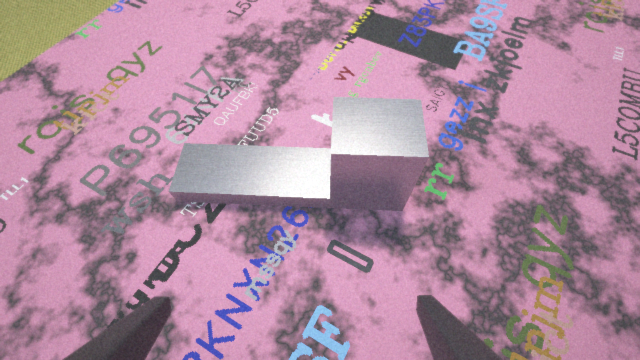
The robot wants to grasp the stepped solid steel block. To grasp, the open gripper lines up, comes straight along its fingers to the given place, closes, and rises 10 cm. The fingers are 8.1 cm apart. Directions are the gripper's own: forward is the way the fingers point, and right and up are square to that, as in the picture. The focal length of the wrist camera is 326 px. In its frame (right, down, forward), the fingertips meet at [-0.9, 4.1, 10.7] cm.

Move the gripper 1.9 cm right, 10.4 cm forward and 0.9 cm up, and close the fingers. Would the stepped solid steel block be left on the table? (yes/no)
yes

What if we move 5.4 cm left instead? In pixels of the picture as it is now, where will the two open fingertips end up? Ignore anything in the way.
[9, 305] and [253, 304]
